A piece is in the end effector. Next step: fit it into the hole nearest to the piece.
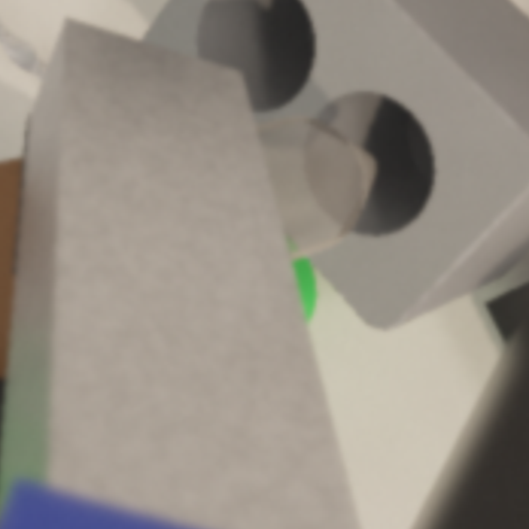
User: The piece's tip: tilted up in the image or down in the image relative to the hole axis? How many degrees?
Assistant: 0°
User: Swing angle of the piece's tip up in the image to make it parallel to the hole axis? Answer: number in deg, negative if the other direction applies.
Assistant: 0
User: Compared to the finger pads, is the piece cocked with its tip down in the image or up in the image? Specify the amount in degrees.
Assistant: 0°
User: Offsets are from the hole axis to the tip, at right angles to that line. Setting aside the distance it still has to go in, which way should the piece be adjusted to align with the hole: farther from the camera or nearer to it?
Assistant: Farther
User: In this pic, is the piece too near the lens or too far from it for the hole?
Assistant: Too near
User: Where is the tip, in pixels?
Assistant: (361, 166)
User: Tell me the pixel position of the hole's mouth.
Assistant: (367, 163)
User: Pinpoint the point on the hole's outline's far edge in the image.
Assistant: (306, 181)
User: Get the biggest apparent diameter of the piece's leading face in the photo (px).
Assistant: 32 px
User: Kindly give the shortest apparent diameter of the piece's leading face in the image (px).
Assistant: 28 px
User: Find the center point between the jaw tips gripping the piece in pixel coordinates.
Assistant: (78, 232)
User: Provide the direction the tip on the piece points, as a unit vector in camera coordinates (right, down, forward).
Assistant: [0.63, -0.09, 0.77]
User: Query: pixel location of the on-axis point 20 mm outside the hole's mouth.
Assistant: (295, 184)
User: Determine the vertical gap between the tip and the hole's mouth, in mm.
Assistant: 7 mm
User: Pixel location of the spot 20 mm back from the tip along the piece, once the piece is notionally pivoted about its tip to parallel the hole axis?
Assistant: (286, 188)
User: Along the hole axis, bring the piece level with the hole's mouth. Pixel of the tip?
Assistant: (384, 160)
